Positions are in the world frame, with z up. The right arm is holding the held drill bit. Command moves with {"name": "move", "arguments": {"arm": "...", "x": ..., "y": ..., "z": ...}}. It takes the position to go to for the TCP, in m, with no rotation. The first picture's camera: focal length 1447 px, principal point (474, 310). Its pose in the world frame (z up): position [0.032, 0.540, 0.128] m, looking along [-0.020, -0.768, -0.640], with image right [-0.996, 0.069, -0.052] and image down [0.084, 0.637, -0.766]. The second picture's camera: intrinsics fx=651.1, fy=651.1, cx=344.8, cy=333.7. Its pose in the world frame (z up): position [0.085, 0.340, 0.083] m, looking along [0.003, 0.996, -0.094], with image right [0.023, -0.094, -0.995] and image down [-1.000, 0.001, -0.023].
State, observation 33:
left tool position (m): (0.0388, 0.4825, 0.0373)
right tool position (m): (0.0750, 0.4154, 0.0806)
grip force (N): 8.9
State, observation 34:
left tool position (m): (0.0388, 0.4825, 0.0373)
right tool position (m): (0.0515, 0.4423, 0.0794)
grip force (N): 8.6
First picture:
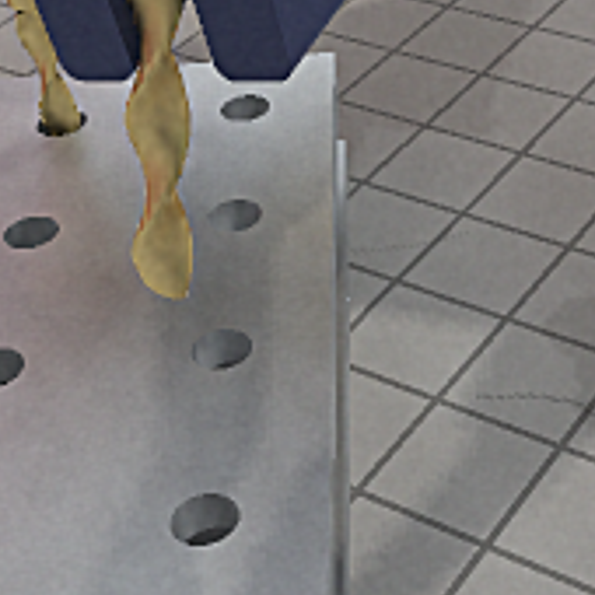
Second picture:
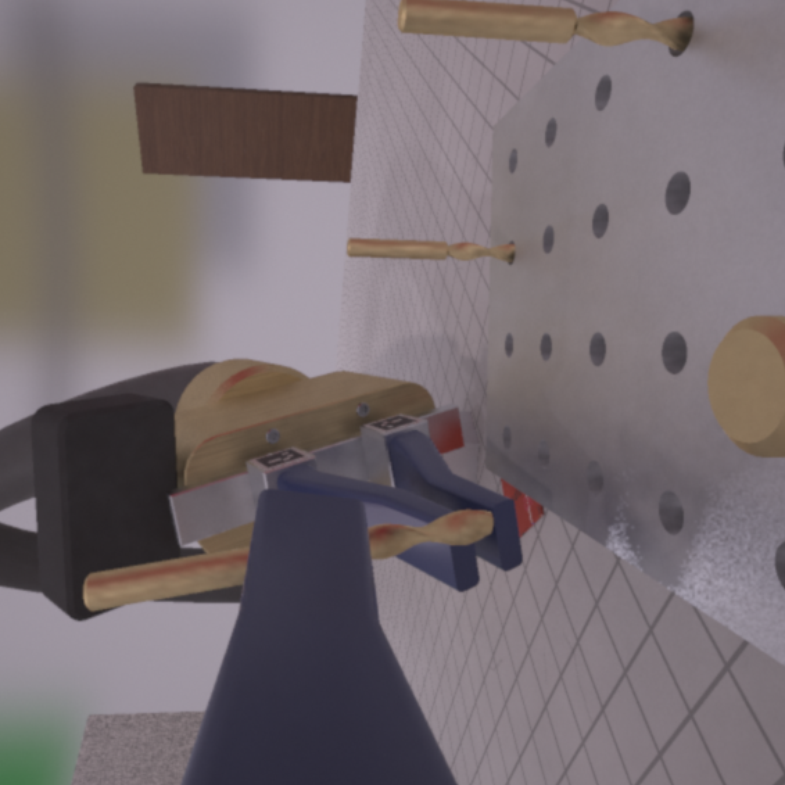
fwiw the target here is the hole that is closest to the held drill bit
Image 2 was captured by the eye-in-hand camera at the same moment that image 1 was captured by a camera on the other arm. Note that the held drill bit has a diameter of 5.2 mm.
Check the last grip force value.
8.6 N

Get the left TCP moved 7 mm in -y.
{"name": "move", "arguments": {"arm": "left", "x": 0.0388, "y": 0.4755, "z": 0.0373}}
